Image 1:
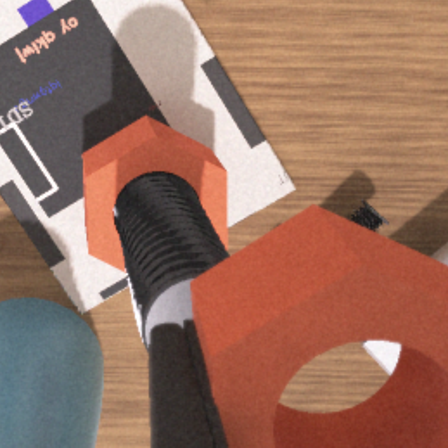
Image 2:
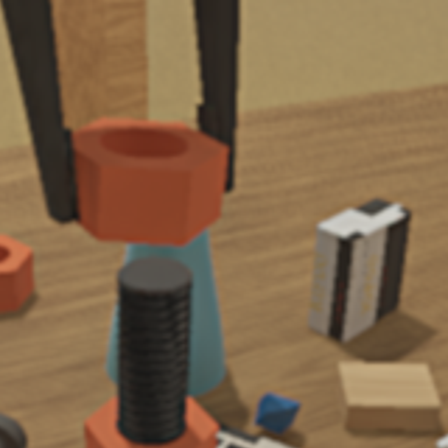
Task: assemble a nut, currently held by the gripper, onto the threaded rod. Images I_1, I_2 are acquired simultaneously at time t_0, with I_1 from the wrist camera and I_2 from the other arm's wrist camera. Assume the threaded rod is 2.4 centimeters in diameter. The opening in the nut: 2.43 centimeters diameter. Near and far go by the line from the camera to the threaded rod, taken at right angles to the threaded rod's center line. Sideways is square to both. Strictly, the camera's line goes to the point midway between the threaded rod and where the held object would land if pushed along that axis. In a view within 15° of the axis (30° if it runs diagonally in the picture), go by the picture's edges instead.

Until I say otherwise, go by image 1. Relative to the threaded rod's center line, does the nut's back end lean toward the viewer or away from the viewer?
Toward
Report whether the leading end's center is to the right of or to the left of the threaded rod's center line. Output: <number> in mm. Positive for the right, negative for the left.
17.7
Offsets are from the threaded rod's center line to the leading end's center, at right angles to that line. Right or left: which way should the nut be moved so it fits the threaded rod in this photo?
left
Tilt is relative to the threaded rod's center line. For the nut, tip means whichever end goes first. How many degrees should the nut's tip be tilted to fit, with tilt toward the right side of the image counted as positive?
-3°
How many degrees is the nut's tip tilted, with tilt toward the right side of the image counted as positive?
3°
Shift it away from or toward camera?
Away
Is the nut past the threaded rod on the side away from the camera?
No
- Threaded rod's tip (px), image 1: (200, 329)
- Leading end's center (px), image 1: (320, 340)
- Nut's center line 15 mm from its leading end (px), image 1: (355, 403)
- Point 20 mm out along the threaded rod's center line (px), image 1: (225, 396)
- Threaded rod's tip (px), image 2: (154, 272)
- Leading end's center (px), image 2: (139, 213)
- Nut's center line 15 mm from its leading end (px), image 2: (143, 161)
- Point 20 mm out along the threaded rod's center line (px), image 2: (155, 211)
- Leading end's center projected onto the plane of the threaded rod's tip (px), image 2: (139, 302)
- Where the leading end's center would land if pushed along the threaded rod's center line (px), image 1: (266, 257)
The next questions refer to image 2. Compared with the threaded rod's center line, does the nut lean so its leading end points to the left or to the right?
Left
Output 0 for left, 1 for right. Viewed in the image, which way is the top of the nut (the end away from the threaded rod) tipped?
1
